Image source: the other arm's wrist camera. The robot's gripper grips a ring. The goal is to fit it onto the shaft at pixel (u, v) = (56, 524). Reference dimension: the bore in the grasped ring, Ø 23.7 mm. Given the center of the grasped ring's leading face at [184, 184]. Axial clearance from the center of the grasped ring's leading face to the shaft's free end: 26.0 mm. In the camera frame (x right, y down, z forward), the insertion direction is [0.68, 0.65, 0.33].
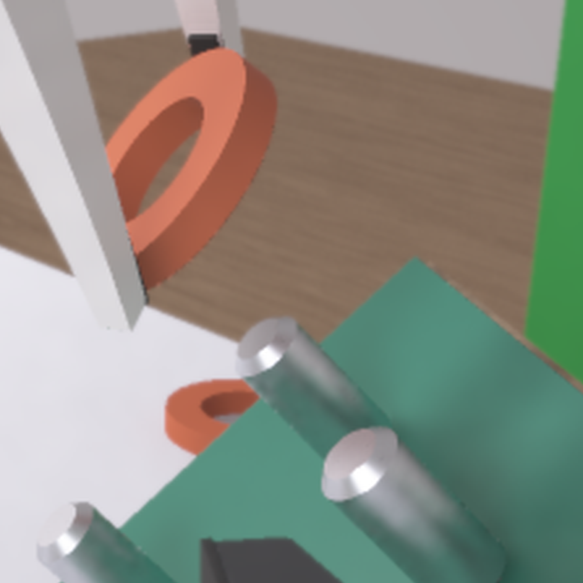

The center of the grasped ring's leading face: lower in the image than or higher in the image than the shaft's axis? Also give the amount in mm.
higher, 53.4 mm
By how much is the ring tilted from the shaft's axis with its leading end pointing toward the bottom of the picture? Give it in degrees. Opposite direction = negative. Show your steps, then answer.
Leading end at [184, 184]
10 mm back along its center line: [136, 149]
If it were straight, that would be at [142, 140]
The difference has a component of 10.9 px toward the bottom of the picture
At about 6.47 px/mm, that's 10.9 / 6.47 = 1.7 mm
Its tail end leans asin(1.7 / 10) = 10° that way, so its leading end points toward the top of the picture
=> -10
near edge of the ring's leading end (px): [234, 211]
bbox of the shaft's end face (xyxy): [37, 504, 75, 546]
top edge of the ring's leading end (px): [262, 74]
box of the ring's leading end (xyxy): [98, 73, 277, 298]
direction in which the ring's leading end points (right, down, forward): [0.78, 0.52, 0.35]
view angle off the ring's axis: 67 degrees
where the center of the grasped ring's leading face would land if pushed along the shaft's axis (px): [288, 292]
